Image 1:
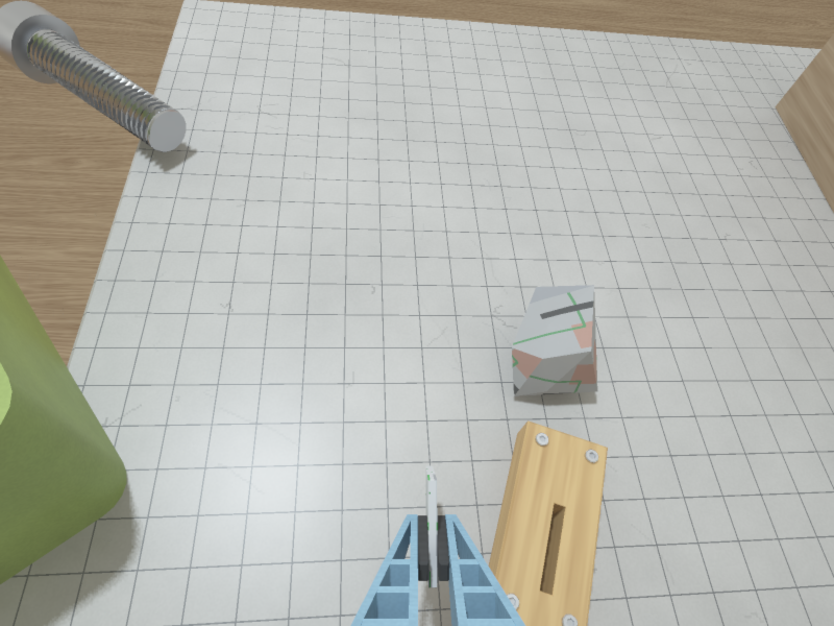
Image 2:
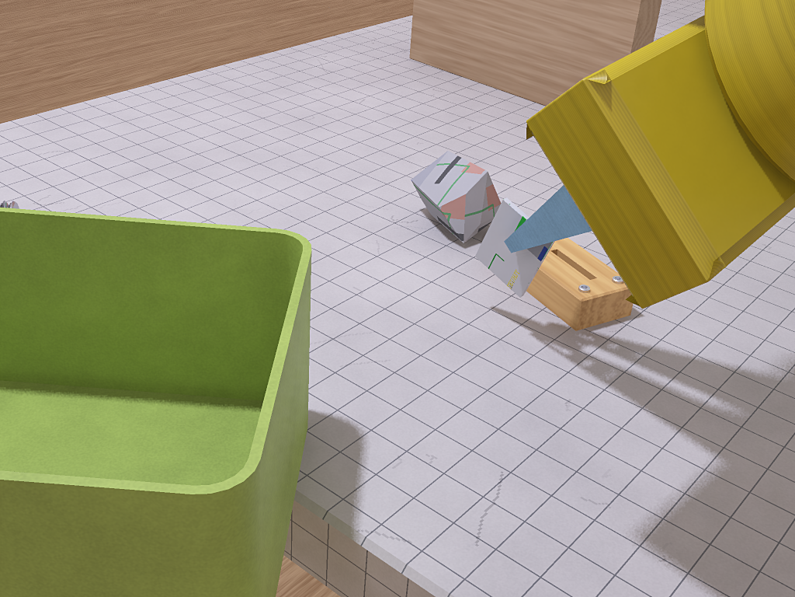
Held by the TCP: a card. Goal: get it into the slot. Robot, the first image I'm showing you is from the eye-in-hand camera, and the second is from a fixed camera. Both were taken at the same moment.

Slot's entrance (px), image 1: (553, 547)
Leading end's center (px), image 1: (429, 508)
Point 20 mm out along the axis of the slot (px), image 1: (578, 536)
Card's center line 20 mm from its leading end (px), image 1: (431, 522)
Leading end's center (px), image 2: (498, 276)
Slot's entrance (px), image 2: (573, 263)
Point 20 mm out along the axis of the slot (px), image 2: (581, 219)
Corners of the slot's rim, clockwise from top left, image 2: (550, 250), (557, 248), (597, 277), (590, 279)
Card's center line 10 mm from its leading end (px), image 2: (507, 259)
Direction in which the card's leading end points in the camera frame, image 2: [-0.26, 0.61, 0.75]
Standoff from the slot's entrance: 4.5 mm
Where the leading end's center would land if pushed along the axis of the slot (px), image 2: (497, 286)
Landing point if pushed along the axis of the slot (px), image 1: (427, 511)
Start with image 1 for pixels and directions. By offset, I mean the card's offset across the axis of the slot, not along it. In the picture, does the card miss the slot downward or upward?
It misses upward in the picture.
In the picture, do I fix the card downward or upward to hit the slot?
Fix it downward in the picture.
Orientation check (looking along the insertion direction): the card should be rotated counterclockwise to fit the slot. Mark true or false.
False
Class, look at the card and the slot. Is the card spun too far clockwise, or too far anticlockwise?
anticlockwise
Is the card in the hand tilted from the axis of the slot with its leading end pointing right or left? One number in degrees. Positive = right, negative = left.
6
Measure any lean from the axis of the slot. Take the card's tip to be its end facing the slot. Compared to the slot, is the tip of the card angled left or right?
Right.
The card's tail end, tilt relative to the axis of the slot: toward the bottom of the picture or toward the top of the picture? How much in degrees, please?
21° down
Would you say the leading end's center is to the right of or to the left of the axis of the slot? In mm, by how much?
37.9 mm left
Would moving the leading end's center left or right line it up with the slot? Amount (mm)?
37.9 mm right
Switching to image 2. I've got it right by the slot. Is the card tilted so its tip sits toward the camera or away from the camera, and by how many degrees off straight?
Tip away from the camera, 16°
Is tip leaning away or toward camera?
away
